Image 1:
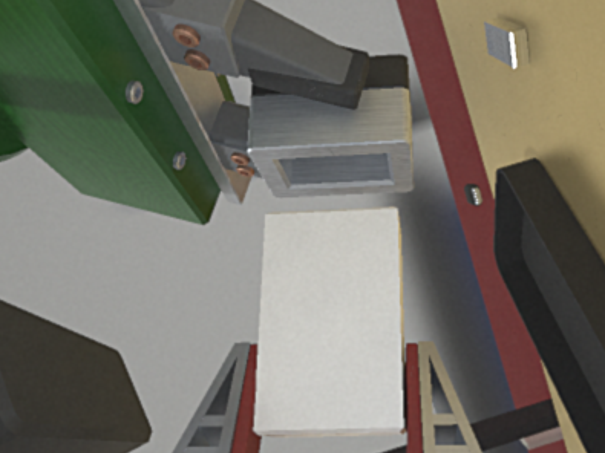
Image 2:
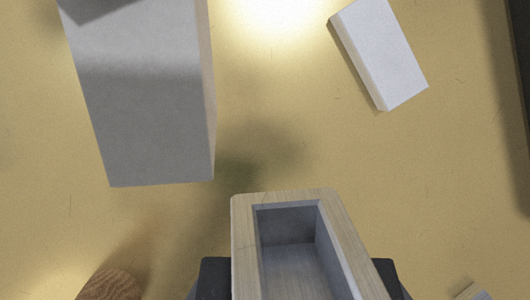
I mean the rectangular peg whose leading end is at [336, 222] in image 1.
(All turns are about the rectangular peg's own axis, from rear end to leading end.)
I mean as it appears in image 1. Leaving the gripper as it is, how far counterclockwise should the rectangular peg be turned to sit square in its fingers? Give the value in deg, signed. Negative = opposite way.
-4

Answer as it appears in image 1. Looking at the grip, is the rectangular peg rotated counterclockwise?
Yes

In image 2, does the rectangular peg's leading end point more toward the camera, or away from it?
Away

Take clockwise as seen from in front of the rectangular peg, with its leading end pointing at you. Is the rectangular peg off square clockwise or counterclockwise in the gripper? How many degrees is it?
4 deg clockwise
